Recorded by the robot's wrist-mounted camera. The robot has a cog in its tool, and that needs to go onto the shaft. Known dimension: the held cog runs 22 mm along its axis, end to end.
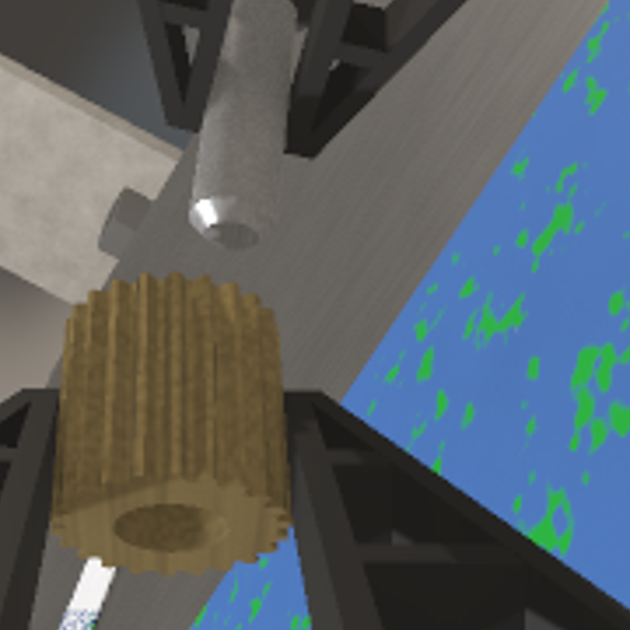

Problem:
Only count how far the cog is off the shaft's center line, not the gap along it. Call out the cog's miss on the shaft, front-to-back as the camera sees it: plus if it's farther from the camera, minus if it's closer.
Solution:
+4.3 mm
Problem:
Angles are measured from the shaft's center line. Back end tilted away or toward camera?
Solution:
toward
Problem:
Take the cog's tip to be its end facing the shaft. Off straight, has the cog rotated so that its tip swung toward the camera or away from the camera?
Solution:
Away from the camera
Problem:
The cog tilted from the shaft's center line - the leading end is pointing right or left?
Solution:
Left
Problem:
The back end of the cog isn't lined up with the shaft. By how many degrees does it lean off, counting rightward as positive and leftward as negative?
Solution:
+7.7°
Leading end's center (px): [171, 331]
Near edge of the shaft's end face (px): [233, 222]
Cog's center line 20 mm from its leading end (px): [170, 507]
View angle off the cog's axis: 60.0 degrees
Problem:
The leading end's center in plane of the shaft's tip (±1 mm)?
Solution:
No
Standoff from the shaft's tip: 10.9 mm
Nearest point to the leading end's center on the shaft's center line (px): [220, 321]
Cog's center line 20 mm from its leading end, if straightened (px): [144, 511]
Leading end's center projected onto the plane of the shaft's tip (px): [184, 246]
